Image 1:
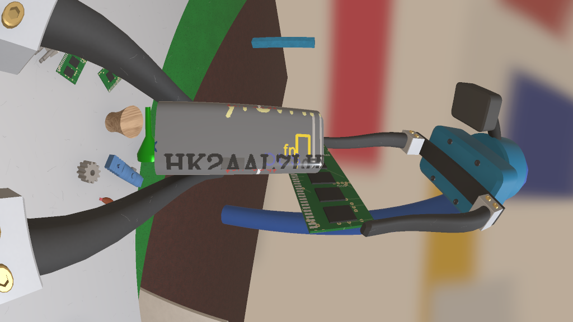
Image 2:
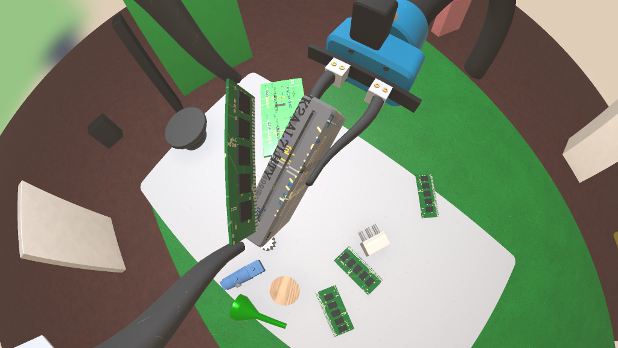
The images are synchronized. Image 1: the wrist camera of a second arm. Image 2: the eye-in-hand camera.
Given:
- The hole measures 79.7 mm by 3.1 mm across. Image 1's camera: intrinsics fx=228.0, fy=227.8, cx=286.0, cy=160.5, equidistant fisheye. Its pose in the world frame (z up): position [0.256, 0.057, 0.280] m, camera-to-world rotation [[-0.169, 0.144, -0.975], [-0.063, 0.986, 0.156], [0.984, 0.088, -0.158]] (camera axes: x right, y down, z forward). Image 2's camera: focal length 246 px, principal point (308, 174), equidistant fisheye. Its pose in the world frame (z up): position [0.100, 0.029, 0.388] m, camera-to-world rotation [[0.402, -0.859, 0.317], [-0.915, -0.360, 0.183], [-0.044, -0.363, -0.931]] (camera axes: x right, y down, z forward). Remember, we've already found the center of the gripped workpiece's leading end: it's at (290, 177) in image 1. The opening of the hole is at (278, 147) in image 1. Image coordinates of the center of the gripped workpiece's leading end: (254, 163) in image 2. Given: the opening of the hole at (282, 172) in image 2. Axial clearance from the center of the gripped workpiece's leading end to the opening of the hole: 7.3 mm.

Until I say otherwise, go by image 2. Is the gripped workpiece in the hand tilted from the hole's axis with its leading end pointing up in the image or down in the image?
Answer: down
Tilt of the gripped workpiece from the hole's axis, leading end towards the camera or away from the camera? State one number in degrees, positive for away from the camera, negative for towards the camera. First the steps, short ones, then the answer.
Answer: If it were straight, the gripped workpiece would be seen about 28° from end-on
It's seen about 23° from end-on
Its rear end leans 28 - 23 = 5° towards the camera, so its leading end points away from the camera
So: 5
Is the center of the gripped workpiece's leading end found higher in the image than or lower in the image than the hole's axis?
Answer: higher
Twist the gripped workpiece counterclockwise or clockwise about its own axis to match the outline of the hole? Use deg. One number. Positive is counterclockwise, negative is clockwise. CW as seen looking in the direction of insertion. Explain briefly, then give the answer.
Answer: Across its leading end, its midline runs from (253, 100) to (256, 227)
Matched to the hole, that would run from (286, 106) to (226, 216)
So it's rolled about 32° counterclockwise
So: -32
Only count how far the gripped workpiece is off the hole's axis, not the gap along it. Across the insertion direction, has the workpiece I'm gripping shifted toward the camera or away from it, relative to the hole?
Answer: It has shifted away from the camera.
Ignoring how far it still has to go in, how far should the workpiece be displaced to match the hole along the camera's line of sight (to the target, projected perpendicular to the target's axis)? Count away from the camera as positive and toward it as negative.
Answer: -12.5 mm
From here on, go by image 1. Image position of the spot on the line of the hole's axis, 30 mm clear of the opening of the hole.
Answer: (327, 148)
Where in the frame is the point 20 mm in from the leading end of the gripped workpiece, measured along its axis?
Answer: (324, 176)
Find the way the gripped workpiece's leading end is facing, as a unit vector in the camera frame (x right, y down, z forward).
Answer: [-0.97, 0.00, -0.23]
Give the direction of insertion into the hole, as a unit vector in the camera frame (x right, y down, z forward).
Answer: [-0.93, 0.00, -0.37]
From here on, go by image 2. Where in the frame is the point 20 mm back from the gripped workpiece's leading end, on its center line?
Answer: (238, 161)
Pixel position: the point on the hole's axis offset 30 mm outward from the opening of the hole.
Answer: (260, 180)
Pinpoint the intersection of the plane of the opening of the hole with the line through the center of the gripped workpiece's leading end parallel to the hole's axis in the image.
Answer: (259, 161)
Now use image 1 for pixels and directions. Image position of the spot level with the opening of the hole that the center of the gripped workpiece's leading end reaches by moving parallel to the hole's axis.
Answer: (277, 177)
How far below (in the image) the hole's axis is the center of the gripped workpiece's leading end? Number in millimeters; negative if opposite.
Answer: 15.7
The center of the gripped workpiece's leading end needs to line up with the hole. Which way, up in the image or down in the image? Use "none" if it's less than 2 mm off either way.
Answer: up
